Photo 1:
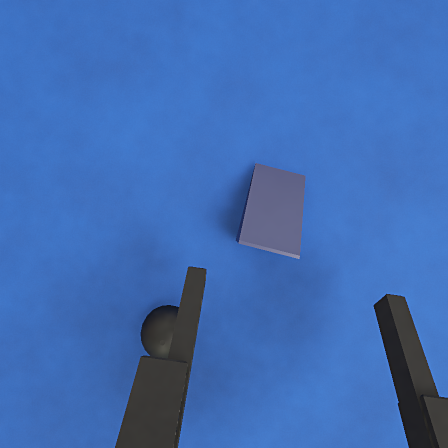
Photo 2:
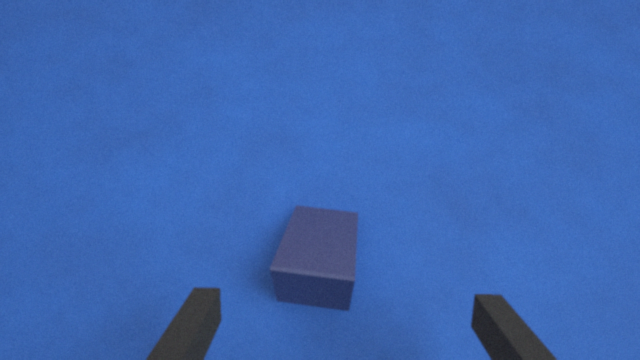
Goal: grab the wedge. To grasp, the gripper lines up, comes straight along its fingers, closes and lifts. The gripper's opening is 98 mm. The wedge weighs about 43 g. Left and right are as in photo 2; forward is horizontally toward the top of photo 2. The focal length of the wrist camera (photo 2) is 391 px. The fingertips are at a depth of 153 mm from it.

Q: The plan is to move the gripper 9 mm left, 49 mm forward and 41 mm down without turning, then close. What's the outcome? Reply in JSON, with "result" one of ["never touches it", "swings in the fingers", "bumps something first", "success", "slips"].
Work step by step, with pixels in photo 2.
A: Open fingertips: (233, 241) and (411, 245)
Their height above the table: 9 mm
Way in: clear.
The fingers overlap it by 45 mm from their tips.
Width at the pads: 40 mm
Once gripped, the pads press on it head-on.
Weight: about 43 g
Center of mass: (318, 258)
The pads can hold that.
Answer: {"result": "success"}
